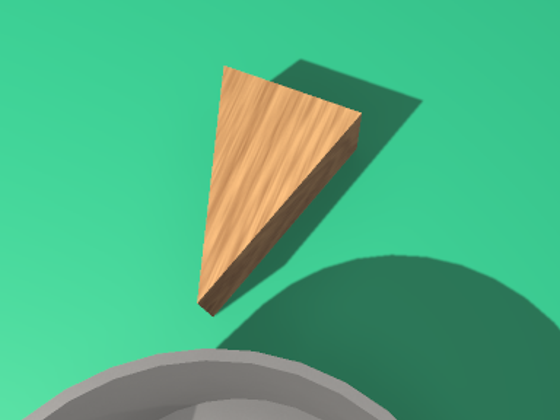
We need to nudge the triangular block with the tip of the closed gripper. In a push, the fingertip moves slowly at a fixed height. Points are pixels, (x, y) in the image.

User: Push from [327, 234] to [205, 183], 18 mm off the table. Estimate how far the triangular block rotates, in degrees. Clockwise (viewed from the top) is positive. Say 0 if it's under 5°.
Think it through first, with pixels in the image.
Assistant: In the image, it goes mostly left.
The center of mass is at [266, 172].
The push's line passes below the center of mass.
Pushing left, below the center of mass, turns it clockwise.
Answer: 48
